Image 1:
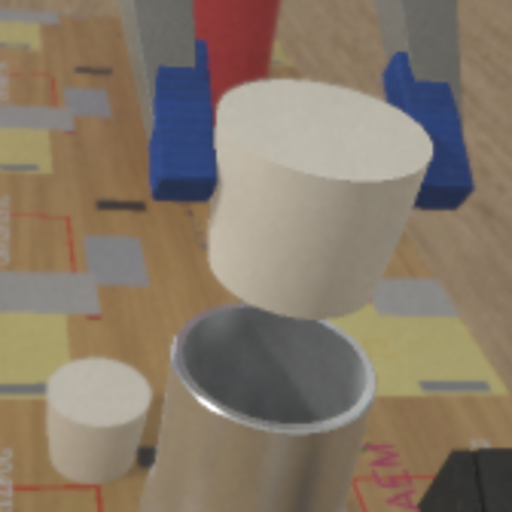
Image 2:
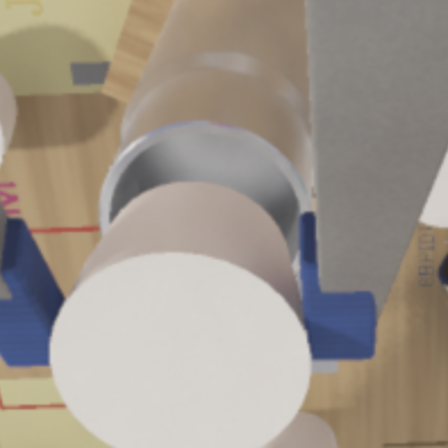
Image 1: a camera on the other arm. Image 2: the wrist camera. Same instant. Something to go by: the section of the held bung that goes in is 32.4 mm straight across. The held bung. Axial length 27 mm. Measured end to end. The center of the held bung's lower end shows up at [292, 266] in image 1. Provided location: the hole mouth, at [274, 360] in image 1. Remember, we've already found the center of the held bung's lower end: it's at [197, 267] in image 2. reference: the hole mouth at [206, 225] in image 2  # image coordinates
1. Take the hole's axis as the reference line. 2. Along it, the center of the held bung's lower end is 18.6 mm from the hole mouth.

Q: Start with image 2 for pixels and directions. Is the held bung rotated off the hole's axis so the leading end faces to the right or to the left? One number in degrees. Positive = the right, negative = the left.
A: -1

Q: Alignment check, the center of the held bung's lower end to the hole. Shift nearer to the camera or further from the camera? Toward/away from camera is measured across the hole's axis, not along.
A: further

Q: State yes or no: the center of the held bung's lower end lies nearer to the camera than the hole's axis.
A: yes

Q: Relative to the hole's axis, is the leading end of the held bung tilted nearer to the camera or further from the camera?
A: nearer

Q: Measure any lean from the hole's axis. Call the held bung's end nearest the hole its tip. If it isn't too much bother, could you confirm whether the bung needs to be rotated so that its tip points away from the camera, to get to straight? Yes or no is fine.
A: Yes

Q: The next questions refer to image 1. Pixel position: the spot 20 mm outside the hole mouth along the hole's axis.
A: [294, 264]

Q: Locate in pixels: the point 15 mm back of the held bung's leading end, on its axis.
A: [309, 191]

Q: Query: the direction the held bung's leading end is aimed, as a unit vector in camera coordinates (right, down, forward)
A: [-0.15, 0.87, 0.46]

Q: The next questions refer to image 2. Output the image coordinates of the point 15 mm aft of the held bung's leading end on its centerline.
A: [189, 319]

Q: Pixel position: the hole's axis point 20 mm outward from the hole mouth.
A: [195, 280]

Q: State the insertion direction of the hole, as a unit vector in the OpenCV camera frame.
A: [-0.03, -0.54, 0.84]

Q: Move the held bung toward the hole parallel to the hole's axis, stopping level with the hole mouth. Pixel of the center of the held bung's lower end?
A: [207, 217]

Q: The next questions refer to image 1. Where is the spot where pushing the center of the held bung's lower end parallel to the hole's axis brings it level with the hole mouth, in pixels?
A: [274, 355]

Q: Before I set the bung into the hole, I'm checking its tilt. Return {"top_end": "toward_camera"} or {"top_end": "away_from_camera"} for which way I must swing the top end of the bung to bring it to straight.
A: {"top_end": "away_from_camera"}

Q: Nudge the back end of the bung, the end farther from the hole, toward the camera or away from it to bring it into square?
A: Away from it
